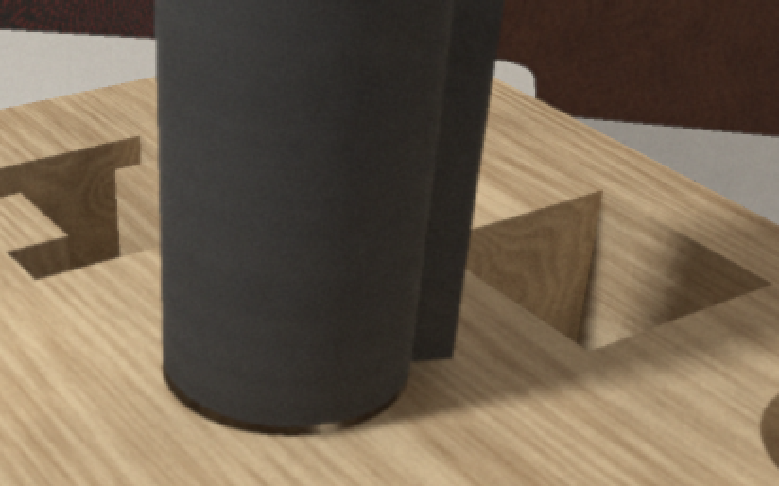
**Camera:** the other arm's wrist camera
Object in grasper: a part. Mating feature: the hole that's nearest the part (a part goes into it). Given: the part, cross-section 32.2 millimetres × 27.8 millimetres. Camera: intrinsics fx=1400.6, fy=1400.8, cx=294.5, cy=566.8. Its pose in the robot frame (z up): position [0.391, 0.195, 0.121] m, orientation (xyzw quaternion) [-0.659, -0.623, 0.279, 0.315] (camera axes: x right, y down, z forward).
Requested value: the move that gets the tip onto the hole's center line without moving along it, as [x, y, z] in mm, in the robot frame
[-1.0, 0.0, 0.0]
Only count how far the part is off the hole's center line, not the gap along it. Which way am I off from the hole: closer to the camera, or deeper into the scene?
Closer to the camera.
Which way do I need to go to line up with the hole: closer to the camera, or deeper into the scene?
Deeper into the scene.
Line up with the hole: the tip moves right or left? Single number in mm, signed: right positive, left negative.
-0.1
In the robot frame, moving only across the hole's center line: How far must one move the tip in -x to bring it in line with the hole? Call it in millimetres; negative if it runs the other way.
+1.0
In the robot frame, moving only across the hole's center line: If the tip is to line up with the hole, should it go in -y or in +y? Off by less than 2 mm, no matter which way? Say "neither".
neither
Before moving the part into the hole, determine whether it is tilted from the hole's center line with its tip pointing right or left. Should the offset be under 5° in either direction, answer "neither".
neither
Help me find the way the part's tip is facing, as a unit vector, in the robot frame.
[-0.04, -0.02, -1.00]
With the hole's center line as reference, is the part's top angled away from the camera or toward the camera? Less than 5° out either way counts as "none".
none
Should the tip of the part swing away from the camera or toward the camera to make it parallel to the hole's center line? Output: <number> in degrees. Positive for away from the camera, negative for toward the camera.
-2
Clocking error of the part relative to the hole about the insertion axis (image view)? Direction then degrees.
CW 22 deg
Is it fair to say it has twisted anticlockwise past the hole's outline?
No
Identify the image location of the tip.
(286, 352)
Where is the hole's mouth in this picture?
(285, 365)
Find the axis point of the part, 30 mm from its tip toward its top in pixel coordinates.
(299, 93)
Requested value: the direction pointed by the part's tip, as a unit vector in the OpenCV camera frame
[-0.05, 0.74, 0.67]
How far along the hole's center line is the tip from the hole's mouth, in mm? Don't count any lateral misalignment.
2.3 mm
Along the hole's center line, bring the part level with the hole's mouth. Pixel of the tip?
(286, 370)
